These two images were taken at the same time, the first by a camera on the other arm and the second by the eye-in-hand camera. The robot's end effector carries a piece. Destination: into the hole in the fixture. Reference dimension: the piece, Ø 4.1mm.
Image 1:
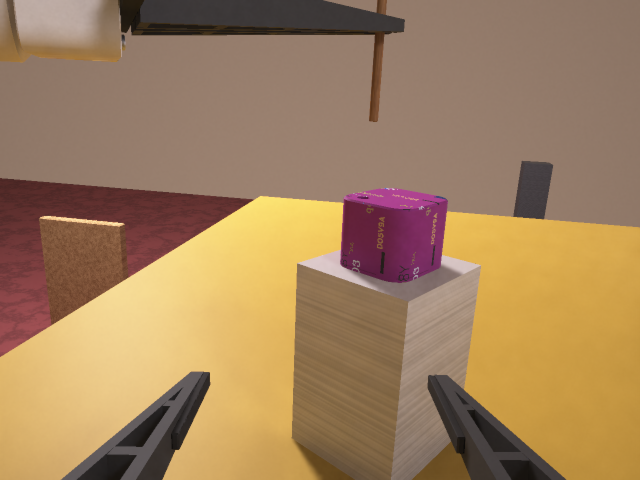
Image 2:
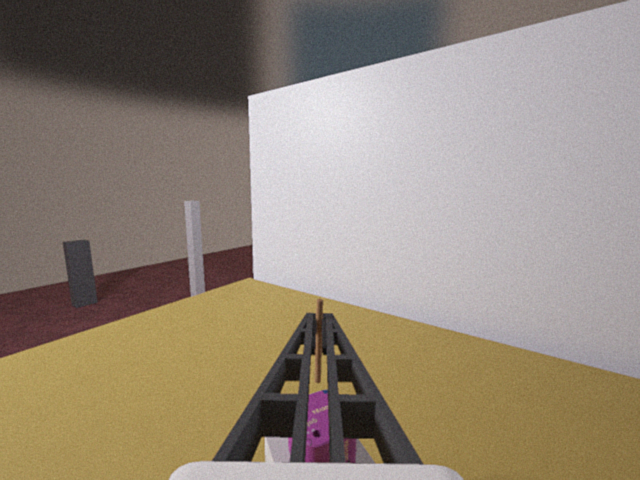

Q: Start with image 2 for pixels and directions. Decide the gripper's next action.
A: Shift the piece 2.6 mm toward the camera. Then guide it straight in.
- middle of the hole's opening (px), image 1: (363, 197)
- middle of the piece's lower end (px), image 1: (373, 121)
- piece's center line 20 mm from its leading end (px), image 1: (376, 74)
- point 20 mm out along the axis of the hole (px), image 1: (366, 154)
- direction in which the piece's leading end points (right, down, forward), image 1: [-0.04, 0.95, 0.30]
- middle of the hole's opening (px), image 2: (317, 433)
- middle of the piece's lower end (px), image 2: (317, 381)
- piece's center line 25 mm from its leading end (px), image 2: (318, 344)
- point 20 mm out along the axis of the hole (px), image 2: (317, 405)
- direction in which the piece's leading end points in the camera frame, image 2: [-0.03, 0.98, 0.18]
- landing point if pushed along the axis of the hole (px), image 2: (317, 430)
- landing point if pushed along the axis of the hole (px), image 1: (368, 197)
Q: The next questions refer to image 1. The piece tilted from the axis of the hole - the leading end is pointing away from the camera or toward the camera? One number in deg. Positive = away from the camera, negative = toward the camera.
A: 1
